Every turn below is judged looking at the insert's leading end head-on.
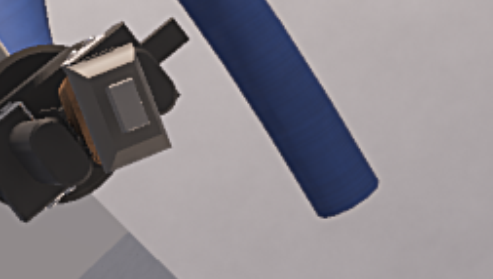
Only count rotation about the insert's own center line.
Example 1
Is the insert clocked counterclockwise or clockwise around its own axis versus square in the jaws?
Clockwise
